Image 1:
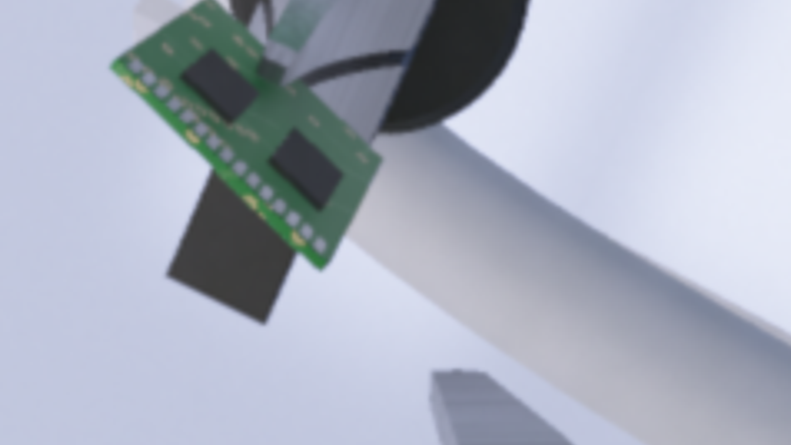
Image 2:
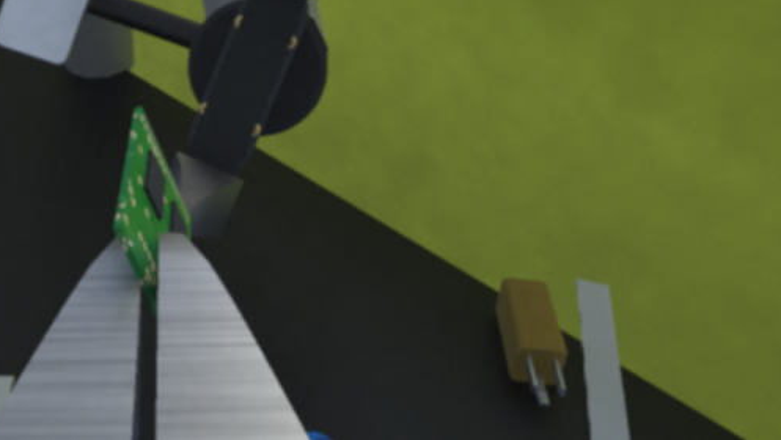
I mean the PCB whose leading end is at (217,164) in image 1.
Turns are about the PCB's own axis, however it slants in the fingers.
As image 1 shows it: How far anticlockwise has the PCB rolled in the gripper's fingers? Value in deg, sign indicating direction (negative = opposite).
-20
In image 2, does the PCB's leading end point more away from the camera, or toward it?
Away
